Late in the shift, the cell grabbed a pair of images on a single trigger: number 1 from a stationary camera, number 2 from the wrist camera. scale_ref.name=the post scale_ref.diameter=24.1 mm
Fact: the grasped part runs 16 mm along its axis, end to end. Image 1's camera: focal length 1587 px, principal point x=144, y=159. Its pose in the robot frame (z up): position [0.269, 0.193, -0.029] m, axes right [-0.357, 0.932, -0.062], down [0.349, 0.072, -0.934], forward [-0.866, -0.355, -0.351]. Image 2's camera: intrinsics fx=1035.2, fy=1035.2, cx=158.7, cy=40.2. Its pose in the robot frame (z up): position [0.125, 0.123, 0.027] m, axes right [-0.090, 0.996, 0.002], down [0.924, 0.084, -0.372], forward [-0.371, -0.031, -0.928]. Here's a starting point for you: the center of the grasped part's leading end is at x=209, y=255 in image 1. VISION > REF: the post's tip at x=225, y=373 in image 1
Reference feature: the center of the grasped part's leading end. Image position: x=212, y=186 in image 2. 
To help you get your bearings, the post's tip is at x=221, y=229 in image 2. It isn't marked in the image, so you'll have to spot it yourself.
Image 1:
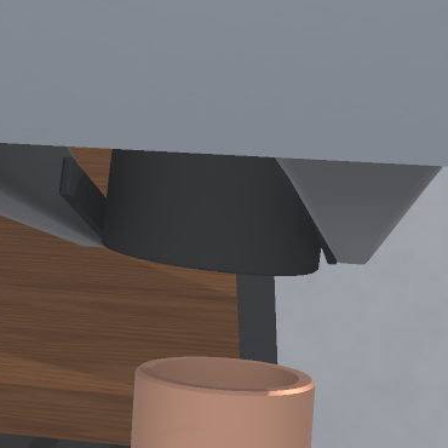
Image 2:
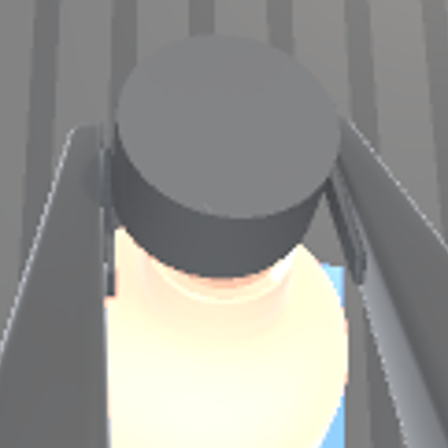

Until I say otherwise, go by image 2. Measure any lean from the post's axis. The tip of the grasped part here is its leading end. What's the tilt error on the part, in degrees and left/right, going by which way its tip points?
3° left
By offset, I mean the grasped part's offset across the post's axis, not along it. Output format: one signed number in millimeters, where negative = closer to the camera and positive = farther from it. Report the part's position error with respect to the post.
-2.6
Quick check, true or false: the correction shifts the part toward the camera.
False
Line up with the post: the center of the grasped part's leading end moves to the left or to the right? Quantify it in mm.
right, 2.3 mm
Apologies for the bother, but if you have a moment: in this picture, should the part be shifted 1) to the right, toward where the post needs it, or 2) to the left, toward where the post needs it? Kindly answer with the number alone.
1
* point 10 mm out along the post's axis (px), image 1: x=230, y=298
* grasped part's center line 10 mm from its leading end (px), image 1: x=218, y=180
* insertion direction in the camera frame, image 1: [-0.06, 1.00, 0.06]
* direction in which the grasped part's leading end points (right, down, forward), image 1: [-0.12, 0.99, 0.08]
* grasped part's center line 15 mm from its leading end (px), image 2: x=227, y=124
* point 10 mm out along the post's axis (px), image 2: x=227, y=195
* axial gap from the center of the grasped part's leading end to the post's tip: 15.7 mm
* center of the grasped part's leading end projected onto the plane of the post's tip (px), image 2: x=204, y=242
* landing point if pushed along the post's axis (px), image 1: x=201, y=373
